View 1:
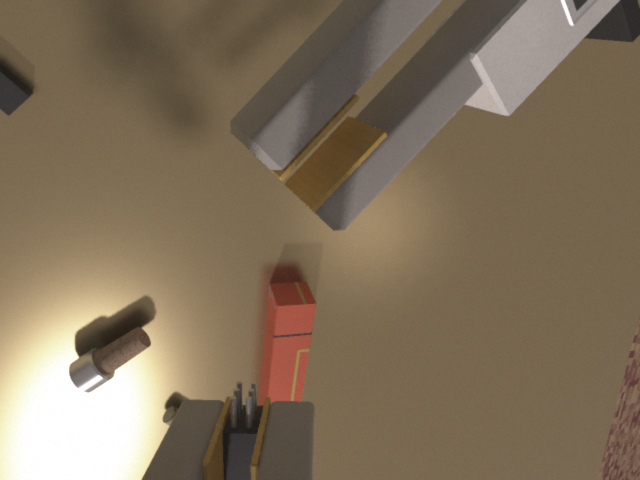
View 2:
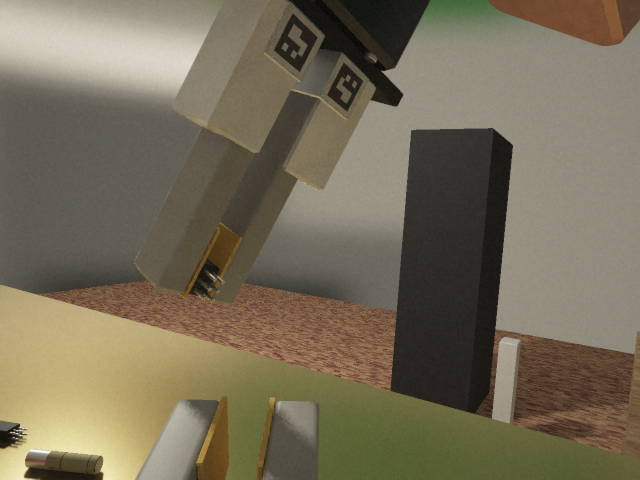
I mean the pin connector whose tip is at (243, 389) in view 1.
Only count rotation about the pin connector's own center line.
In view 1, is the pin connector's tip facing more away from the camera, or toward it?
Toward

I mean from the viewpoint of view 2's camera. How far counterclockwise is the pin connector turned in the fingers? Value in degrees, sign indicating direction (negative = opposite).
-2

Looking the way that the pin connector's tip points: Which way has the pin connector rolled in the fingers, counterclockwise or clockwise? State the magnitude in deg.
Counterclockwise, 2 degrees
